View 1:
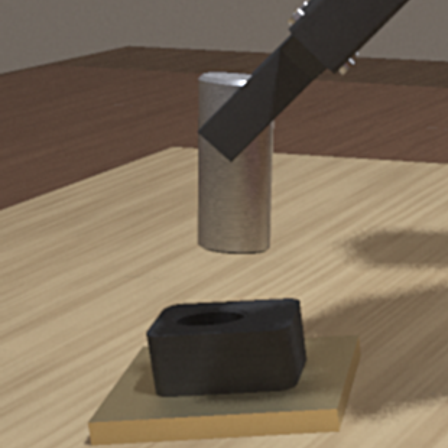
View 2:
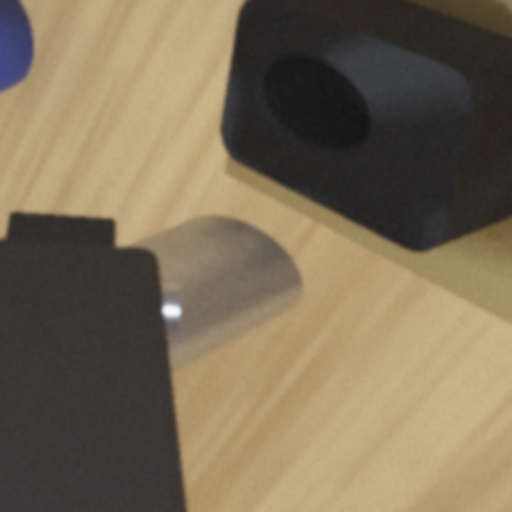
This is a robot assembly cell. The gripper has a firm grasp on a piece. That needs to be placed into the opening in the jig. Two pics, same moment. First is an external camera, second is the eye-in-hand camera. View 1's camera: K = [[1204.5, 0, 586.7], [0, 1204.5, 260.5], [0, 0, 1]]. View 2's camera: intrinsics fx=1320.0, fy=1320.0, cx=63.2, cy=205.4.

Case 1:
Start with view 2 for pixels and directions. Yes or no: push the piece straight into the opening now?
No. Swing the piece's tail end 3 degrees toward the top of the picture and 7 degrees away from the viewer, pivoting on its tip. Turn it 3 degrees clockwise, as seen from its tail end. Shift the piece 18.7 mm toward the top of the picture and 3.2 mm away from the viewer. Then push it straight in.

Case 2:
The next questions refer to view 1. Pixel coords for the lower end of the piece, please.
(234, 248)

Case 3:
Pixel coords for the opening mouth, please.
(209, 316)

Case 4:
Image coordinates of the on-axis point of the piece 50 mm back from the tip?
(236, 80)

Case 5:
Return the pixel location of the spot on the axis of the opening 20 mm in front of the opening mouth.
(201, 256)

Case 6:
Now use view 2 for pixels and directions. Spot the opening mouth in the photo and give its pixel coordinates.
(309, 103)

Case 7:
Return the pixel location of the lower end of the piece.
(242, 262)

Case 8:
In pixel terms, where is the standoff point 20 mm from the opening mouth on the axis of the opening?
(217, 128)

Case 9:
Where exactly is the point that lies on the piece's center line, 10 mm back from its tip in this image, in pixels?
(198, 283)

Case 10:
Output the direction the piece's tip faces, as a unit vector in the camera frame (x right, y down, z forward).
[0.67, -0.25, 0.70]

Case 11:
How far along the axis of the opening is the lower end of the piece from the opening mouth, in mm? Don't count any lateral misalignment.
26.1 mm

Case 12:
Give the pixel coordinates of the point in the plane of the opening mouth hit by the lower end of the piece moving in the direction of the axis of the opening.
(363, 218)

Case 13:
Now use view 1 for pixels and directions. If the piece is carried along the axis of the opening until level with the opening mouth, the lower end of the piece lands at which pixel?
(244, 330)

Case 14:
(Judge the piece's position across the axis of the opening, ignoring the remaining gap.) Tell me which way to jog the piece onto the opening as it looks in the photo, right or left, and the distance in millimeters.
Left, 9.7 millimeters

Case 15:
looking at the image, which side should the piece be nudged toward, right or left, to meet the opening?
left
